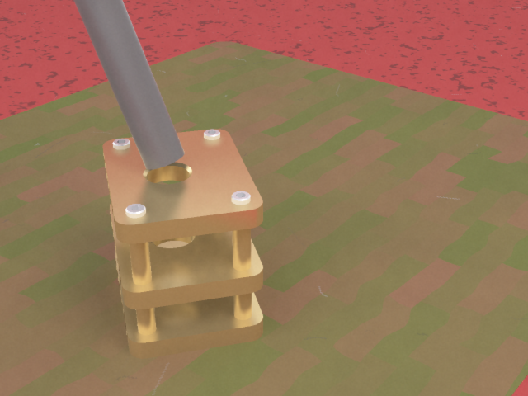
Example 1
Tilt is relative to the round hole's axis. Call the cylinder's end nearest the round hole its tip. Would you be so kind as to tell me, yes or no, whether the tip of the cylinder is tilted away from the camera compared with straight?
No
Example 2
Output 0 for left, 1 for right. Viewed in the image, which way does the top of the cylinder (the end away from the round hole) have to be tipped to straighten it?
1
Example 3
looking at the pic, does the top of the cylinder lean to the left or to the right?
left
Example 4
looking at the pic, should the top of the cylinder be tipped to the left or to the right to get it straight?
right
